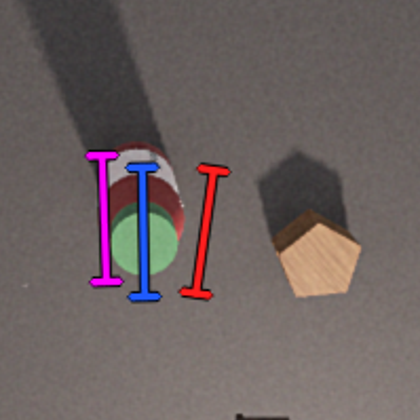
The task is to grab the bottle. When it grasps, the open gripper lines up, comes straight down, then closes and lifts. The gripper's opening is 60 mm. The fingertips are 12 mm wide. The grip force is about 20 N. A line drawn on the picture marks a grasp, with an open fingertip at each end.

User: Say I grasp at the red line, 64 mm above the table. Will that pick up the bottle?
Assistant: No.
